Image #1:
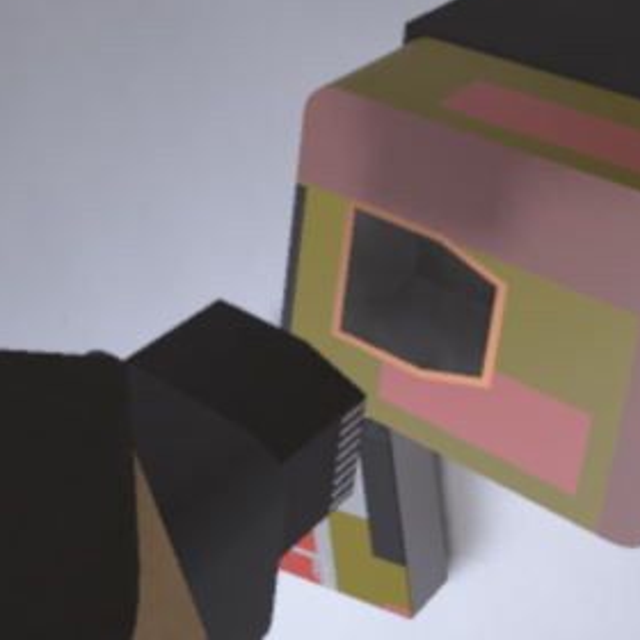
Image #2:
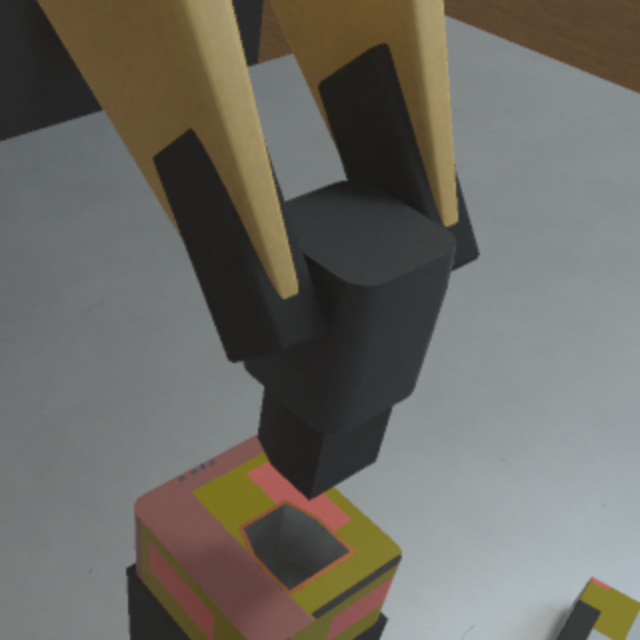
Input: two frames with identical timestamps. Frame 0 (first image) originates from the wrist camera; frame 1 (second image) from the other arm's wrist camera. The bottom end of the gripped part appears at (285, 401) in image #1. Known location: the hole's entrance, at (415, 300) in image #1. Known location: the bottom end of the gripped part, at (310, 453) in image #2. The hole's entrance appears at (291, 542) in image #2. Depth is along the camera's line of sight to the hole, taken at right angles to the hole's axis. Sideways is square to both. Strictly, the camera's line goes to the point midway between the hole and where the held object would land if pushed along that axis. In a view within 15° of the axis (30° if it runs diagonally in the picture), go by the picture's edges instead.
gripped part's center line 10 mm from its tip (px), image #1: (216, 454)
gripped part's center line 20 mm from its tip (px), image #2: (332, 352)
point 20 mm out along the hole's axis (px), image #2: (308, 466)
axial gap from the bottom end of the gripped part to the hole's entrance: 23.1 mm
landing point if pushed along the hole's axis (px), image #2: (291, 542)
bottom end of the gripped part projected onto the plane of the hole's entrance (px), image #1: (415, 300)
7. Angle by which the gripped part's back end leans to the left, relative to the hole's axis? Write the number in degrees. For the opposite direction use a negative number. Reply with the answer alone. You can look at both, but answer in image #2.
0
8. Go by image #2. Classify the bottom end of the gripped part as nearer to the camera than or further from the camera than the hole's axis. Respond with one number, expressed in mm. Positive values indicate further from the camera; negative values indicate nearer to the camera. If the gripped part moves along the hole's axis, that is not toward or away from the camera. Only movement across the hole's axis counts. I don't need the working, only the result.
0.0
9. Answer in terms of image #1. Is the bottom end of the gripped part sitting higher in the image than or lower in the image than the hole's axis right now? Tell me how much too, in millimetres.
0.0 mm
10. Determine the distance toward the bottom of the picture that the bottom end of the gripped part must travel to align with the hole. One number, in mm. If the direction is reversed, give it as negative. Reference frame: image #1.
0.0
